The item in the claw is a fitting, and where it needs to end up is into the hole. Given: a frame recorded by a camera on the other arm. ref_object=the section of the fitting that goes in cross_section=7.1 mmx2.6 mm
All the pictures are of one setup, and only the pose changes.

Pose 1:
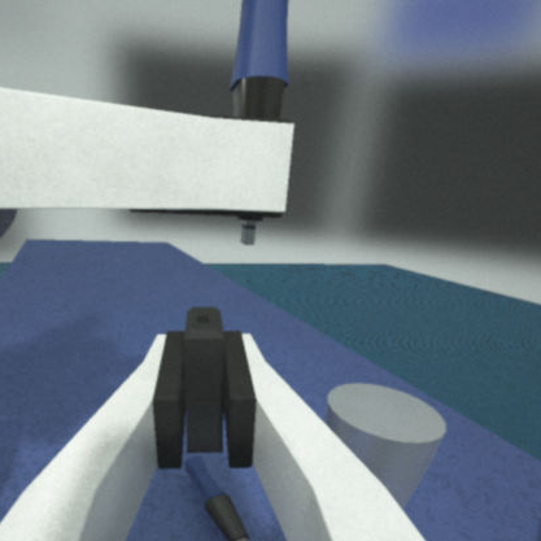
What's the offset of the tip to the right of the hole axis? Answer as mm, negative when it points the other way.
12.8
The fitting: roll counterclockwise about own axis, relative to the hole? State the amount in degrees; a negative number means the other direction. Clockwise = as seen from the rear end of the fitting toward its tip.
6.8
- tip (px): (247, 243)
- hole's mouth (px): (202, 319)
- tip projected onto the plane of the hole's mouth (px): (244, 319)

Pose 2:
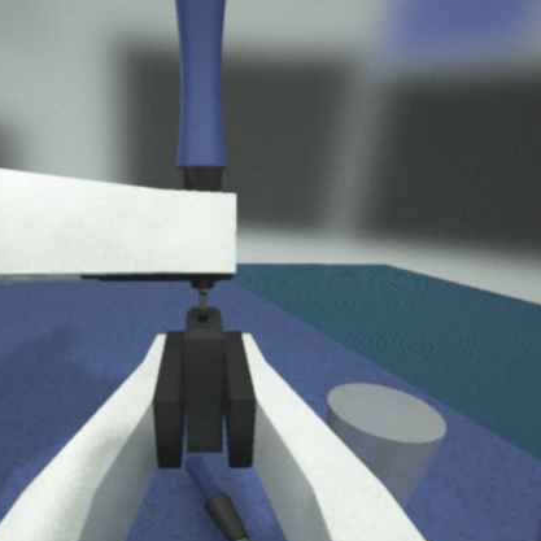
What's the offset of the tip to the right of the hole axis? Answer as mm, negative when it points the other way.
0.0
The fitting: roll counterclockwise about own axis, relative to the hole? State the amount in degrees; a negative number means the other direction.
0.0
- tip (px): (202, 305)
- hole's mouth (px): (202, 319)
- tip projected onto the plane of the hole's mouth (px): (202, 319)

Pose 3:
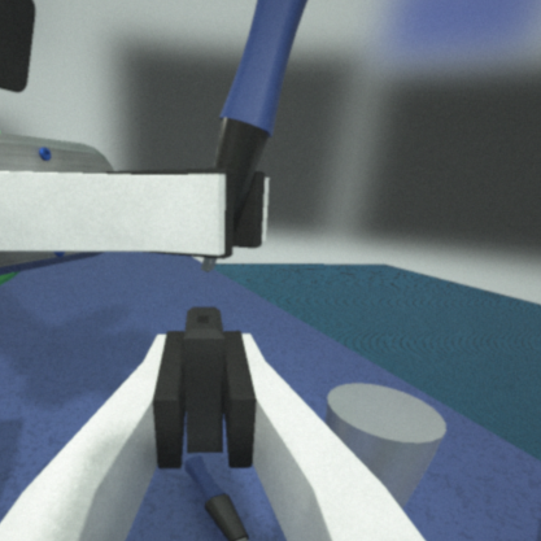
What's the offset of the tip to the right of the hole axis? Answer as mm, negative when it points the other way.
1.4
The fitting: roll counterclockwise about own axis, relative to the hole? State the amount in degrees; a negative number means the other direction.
-17.0
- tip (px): (207, 269)
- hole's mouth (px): (202, 319)
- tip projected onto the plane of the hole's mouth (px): (207, 317)

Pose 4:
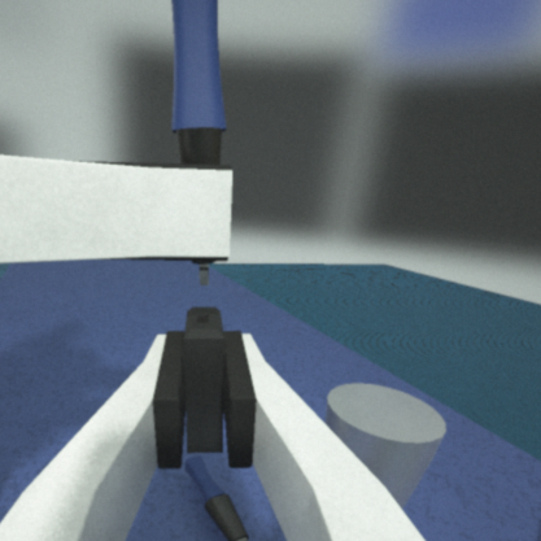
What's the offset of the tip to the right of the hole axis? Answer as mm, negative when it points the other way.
0.5
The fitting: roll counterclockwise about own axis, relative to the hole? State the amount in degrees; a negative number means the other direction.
0.0
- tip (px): (204, 282)
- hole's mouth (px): (202, 319)
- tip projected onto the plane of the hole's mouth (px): (204, 322)

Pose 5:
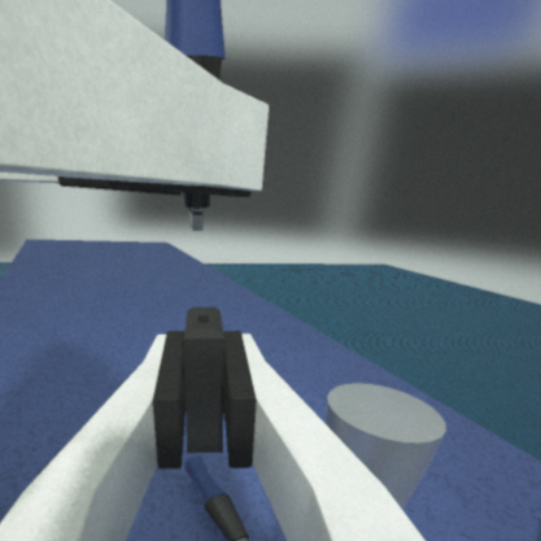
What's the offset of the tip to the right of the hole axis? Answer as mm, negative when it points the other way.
-1.8
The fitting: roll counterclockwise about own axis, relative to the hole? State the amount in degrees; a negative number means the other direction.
13.0
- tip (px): (195, 227)
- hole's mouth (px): (202, 319)
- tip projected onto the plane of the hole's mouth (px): (197, 318)

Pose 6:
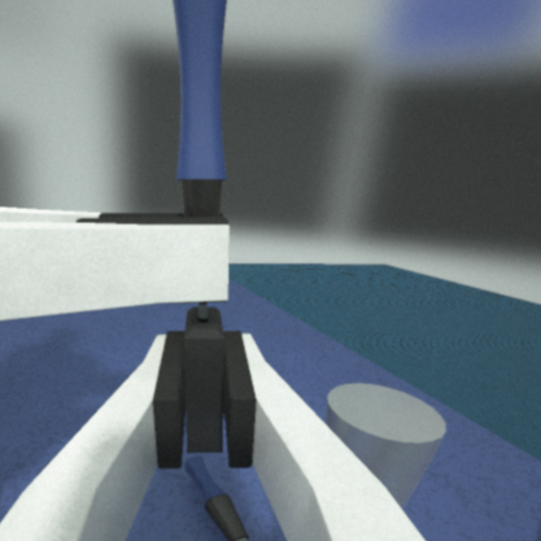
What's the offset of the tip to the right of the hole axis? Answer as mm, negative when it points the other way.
0.0
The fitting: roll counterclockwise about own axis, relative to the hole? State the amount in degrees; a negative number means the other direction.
0.0
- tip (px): (202, 315)
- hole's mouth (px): (202, 319)
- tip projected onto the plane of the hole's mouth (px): (202, 319)

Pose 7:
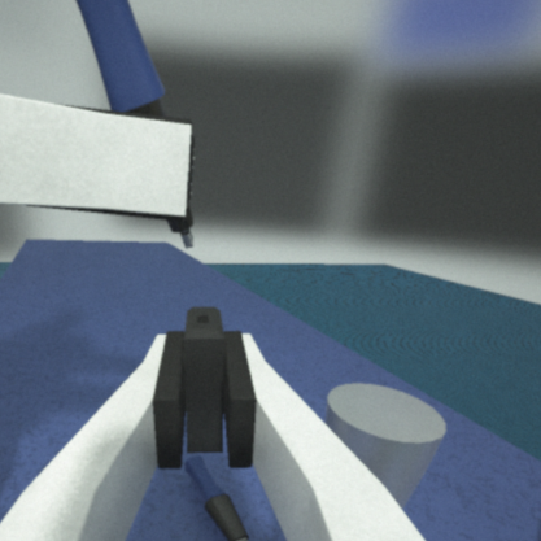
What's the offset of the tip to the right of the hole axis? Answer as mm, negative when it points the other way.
-3.7
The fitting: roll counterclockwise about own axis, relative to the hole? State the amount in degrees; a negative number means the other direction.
0.0
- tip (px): (189, 243)
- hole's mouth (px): (202, 319)
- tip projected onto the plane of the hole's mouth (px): (190, 312)

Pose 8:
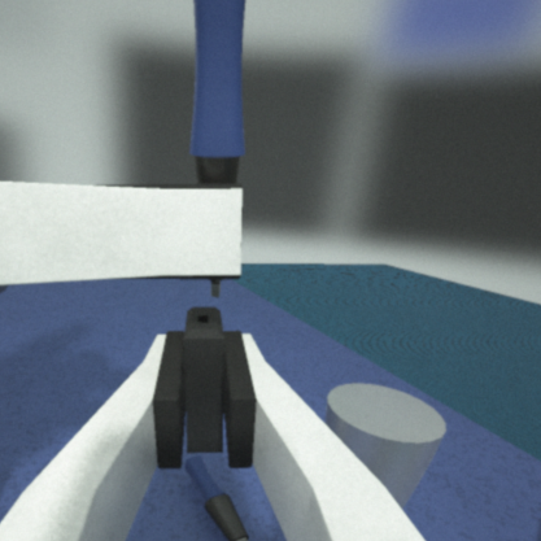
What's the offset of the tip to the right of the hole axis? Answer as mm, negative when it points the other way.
4.0
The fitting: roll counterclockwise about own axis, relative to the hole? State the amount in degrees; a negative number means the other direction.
-5.0
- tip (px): (215, 292)
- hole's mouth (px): (202, 319)
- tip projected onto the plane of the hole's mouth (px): (215, 318)
